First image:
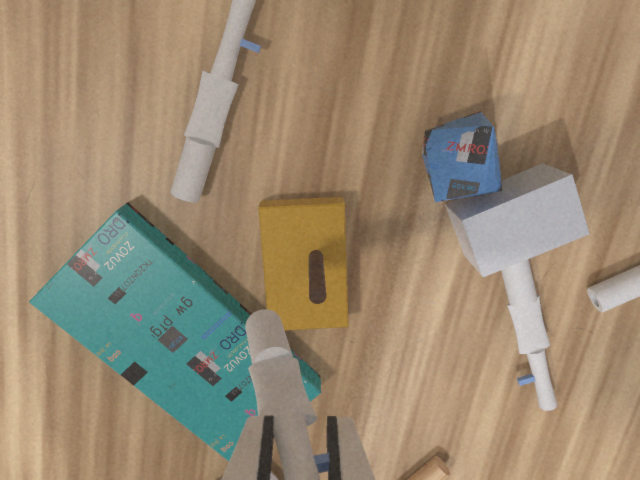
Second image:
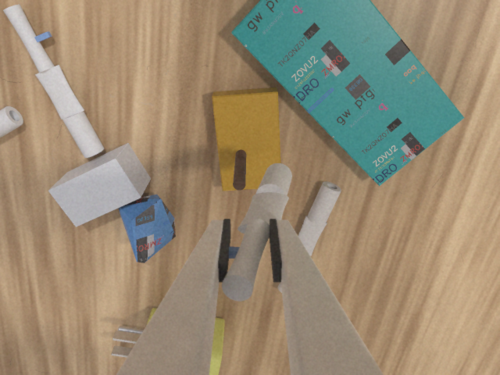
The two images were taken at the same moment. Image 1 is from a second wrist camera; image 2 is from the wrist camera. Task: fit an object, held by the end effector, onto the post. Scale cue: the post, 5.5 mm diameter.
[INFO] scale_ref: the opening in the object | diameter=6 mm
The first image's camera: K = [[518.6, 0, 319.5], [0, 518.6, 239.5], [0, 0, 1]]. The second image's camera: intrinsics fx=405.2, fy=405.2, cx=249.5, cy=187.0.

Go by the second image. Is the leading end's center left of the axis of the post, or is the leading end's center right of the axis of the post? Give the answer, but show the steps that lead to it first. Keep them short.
Leading end at (278, 175), post at (239, 184)
Gap along the axis ≈ 6.4 mm
Pushed straight on, it lands at (277, 169)
Its miss has a component of 39.2 px right
Scale that way ≈ 2.34 px/mm
Offset = 39.2 / 2.34 = 16.8 mm
=> Right
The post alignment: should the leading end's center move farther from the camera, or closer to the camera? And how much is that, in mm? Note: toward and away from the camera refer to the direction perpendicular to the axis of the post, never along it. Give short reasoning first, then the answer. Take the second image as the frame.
The second image: leading end at (278, 175), post at (239, 184)
The first image: leading end at (263, 325), post at (317, 296)
Let g be the gap along the axis, d the offset away from the second image's camera, and s the offset to the right in the second image
s ≈ 16.7 mm
In the second image it looks -4.6 mm out along the axis: 0.42 g + 0.9 d - 0.1 s = -4.6
In the first image it looks 8.0 mm out along the axis: 0.41 g - 0.91 d - 0.02 s = 8.0
Solving: g = 6.4 mm, d = -6.3 mm
=> 6.3 mm farther
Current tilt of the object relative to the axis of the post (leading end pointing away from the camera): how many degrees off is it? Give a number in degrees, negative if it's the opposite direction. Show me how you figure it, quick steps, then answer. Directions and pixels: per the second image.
Leading end at (278, 175)
50 mm back along its center line: (256, 237)
If it were straight, that would be at (289, 242)
The difference has a component of 5.4 px closer to the camera
At about 2.85 px/mm, that's 5.4 / 2.85 = 1.9 mm
Its back end leans asin(1.9 / 50) = 2° that way, so its leading end points farther from the camera
=> 2
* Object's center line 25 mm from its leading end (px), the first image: (275, 371)
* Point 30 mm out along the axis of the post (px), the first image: (319, 343)
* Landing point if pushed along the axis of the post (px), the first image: (265, 315)
